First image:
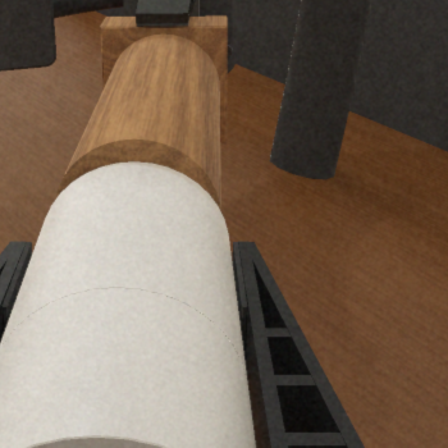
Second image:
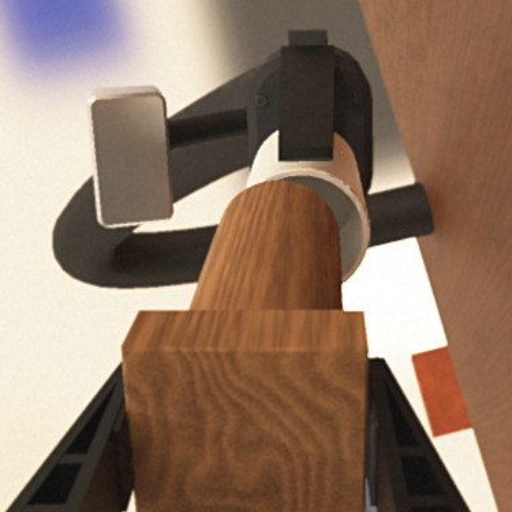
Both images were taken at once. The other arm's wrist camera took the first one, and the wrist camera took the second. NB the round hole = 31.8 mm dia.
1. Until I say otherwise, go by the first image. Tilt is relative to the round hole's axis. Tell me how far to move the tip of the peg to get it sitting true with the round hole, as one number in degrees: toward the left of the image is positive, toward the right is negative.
-3°
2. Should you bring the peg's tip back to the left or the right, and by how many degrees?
The right, 3°
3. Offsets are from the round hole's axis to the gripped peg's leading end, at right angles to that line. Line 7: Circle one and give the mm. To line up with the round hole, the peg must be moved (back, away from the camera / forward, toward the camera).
Back, away from the camera, 5.9 mm
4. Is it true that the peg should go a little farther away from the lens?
Yes
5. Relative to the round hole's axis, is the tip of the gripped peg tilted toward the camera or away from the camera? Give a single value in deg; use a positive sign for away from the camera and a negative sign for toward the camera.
1
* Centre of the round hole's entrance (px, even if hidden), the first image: (135, 247)
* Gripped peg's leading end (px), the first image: (137, 216)
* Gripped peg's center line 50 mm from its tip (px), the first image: (158, 118)
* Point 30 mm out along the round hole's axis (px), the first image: (143, 177)
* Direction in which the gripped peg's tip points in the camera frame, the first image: [-0.03, 0.29, -0.96]
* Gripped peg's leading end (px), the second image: (278, 238)
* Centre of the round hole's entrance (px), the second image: (302, 234)
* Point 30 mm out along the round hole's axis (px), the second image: (299, 278)
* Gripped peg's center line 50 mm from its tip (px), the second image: (265, 332)
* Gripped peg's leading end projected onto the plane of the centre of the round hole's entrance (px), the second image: (279, 236)
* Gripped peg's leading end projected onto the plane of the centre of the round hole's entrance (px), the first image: (137, 218)
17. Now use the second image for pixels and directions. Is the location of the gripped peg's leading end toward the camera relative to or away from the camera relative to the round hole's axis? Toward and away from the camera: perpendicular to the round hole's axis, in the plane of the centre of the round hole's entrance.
Away
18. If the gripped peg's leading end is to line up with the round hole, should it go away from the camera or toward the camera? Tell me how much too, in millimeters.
Toward, 1.2 mm
